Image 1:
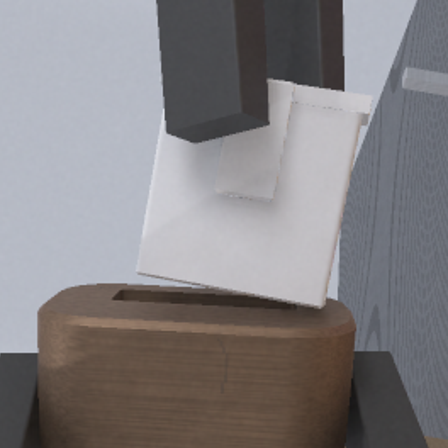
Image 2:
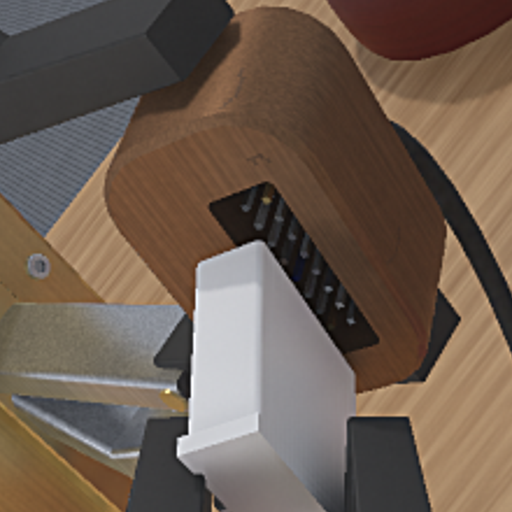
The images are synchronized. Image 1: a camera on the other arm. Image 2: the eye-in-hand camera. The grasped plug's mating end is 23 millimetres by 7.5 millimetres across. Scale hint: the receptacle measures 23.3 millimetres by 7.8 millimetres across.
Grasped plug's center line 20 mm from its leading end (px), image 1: (261, 125)
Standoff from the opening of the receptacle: 2 mm
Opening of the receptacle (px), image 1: (205, 299)
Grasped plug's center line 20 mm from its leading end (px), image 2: (280, 475)

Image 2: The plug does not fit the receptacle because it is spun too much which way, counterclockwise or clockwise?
clockwise

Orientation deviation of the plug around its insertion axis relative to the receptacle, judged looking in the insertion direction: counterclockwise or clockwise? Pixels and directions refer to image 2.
clockwise
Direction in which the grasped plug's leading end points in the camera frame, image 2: [0.01, -0.82, 0.58]
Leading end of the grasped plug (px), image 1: (230, 291)

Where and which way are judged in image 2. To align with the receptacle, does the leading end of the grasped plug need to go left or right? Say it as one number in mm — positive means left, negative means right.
0

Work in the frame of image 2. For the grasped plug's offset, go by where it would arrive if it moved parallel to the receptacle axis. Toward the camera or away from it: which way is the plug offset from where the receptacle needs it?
Away

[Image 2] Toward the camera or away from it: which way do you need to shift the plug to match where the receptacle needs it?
Toward
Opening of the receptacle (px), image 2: (297, 276)

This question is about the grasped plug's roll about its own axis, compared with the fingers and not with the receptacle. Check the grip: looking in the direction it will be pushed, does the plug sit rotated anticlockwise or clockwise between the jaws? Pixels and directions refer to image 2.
It sits rotated anticlockwise between the jaws.

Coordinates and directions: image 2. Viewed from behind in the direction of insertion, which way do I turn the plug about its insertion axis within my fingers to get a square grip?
Clockwise
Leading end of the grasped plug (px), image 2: (280, 321)
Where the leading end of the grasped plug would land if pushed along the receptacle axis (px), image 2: (283, 308)
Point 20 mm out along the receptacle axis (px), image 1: (211, 137)

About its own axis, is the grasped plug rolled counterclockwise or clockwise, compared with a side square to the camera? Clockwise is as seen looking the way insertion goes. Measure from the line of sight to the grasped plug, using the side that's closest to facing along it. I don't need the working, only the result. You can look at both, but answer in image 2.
Counterclockwise
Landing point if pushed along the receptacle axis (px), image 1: (230, 306)

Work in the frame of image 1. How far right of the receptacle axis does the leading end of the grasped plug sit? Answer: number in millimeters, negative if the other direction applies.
3
